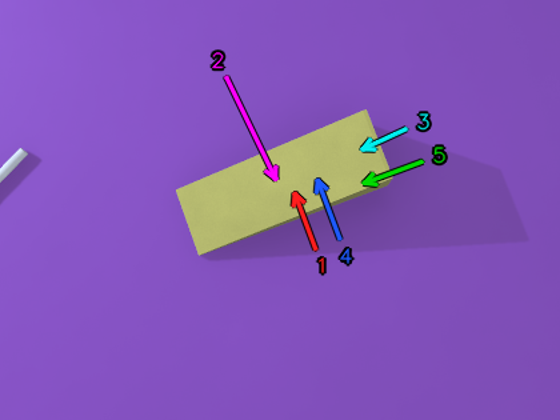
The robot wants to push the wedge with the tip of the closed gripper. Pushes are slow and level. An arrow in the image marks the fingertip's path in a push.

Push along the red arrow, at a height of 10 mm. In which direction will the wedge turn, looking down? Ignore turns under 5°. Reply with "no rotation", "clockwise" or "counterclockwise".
clockwise
